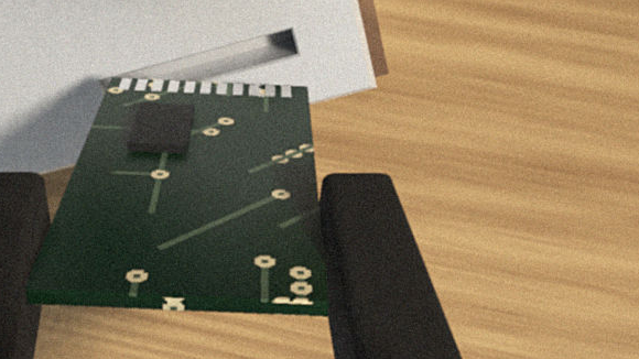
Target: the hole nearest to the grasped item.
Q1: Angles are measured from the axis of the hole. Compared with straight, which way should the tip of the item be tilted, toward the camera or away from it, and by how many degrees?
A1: Toward the camera, 3°
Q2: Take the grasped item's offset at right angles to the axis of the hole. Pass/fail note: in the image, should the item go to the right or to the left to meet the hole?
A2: To the left
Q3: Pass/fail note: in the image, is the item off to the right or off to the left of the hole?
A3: Off to the right
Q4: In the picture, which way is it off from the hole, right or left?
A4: right
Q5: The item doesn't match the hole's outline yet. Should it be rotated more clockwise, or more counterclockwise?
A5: It should be rotated more counterclockwise.
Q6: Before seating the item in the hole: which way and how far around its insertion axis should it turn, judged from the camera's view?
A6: counterclockwise 18°
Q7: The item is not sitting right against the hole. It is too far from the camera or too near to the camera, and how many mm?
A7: Too near to the camera, by 0.9 mm.
